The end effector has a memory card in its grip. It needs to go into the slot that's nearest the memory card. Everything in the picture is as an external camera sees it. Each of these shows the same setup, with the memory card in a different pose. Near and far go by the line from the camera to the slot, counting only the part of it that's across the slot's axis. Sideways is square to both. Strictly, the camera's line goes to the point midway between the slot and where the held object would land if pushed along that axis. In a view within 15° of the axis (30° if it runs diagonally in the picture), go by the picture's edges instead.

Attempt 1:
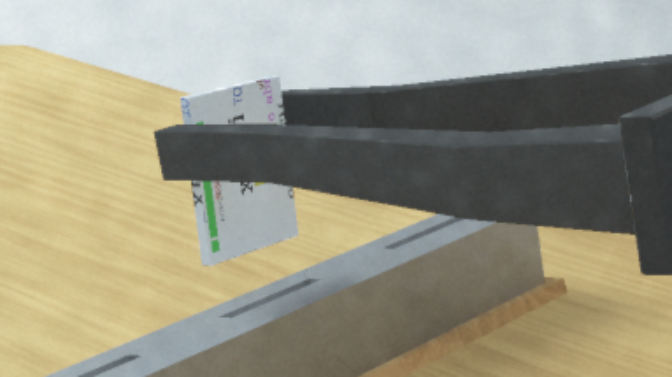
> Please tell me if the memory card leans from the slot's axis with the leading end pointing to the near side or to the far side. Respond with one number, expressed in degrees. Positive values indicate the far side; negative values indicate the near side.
0
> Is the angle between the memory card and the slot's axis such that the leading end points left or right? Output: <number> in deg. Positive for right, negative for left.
-2
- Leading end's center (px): [251, 250]

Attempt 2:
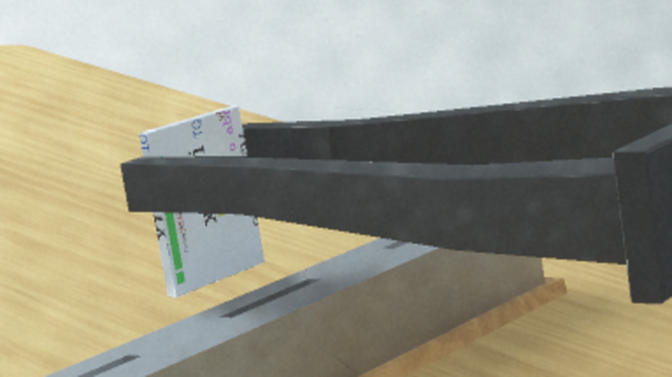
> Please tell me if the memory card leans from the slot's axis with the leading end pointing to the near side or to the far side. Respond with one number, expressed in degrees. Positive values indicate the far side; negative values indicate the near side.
0
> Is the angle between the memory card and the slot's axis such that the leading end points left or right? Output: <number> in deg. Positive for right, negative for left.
0
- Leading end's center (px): [217, 279]
